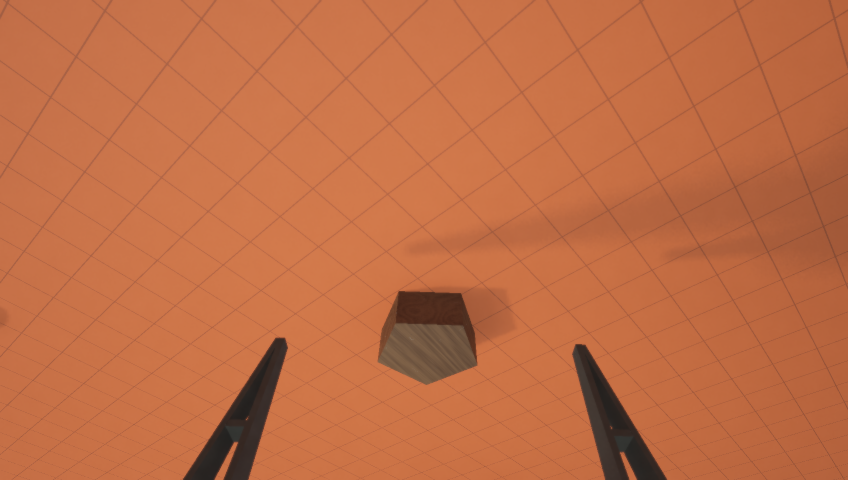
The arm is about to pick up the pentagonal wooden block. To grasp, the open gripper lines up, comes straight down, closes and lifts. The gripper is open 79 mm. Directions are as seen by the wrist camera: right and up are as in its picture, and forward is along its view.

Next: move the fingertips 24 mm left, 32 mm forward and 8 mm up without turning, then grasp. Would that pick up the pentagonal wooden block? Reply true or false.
false
